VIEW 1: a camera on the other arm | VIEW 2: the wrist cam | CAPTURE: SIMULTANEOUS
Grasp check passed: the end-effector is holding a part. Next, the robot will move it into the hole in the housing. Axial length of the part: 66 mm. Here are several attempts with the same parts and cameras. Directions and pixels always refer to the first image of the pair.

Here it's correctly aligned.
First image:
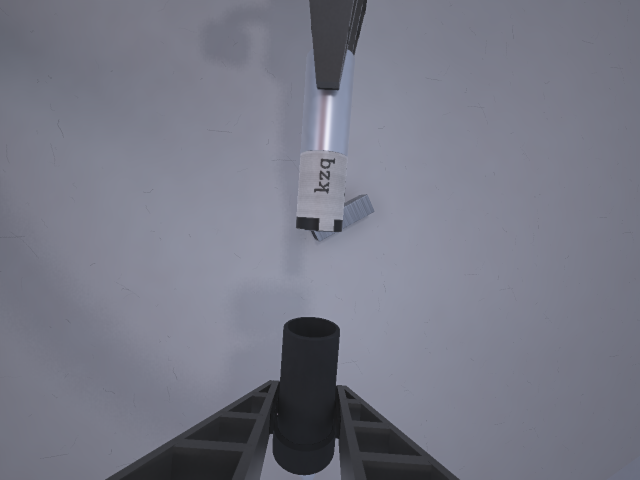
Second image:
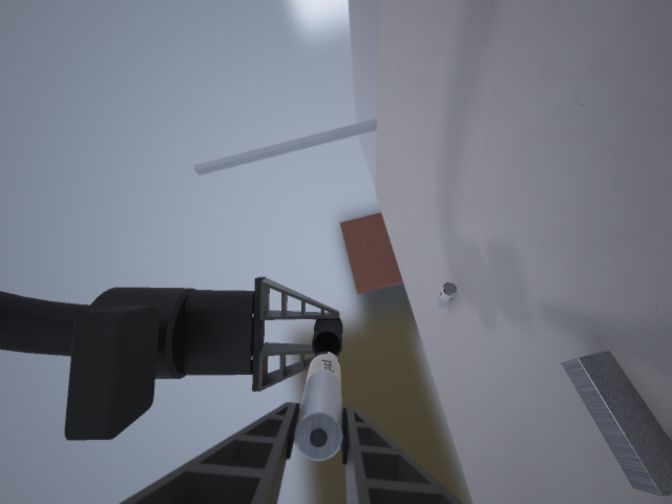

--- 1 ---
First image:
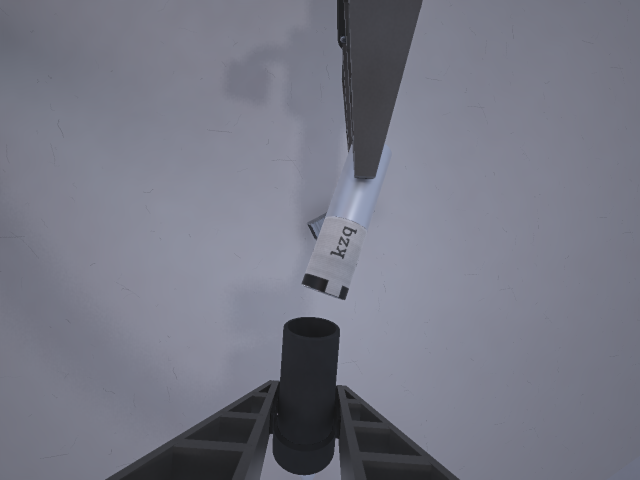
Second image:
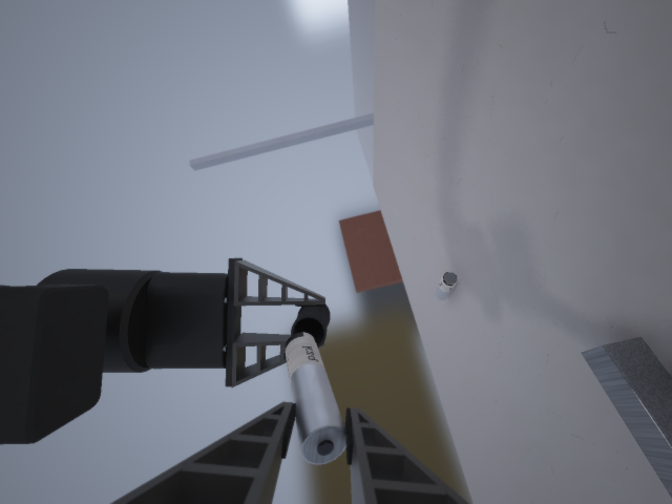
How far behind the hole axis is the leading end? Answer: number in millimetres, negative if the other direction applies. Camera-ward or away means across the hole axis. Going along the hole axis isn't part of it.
-3
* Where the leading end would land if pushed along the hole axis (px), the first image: (320, 330)

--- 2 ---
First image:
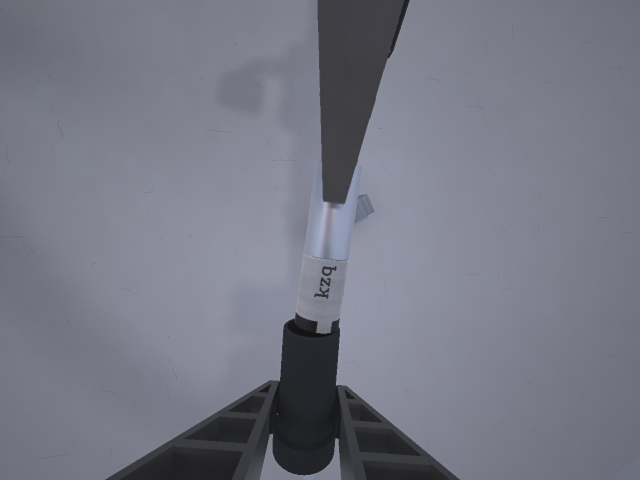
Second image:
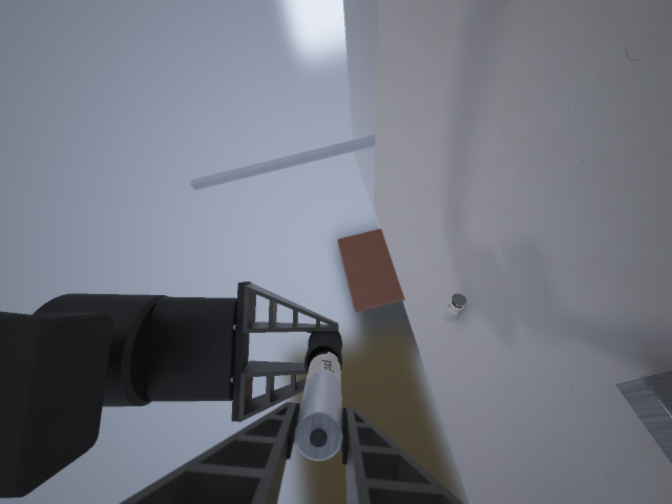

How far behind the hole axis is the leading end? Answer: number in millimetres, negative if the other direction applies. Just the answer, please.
1
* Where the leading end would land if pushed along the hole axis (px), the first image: (316, 325)

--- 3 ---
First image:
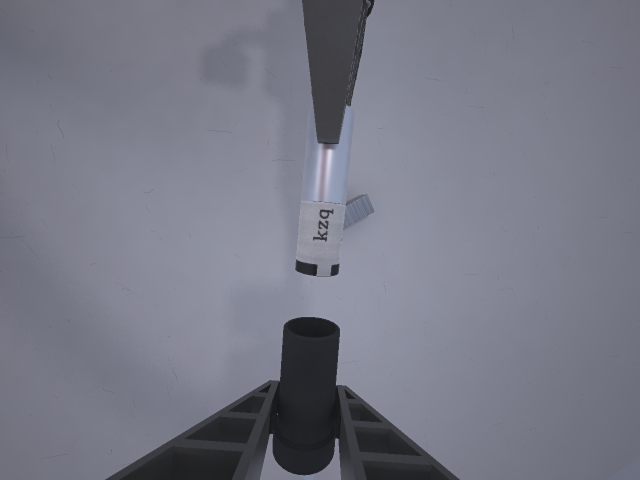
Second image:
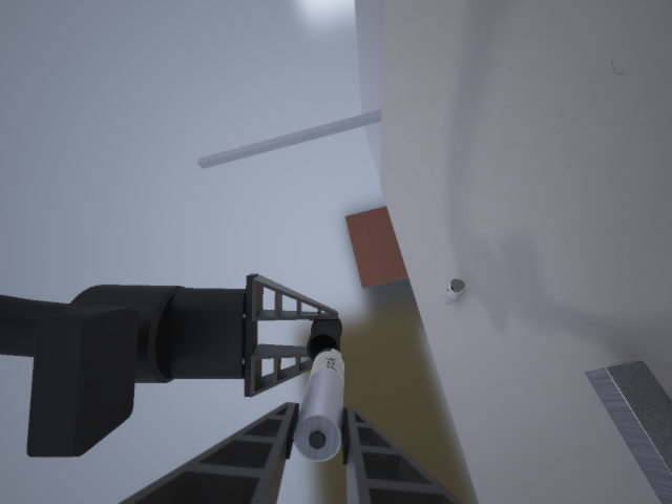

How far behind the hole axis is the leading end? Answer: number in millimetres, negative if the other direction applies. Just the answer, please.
5
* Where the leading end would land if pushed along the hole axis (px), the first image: (313, 322)
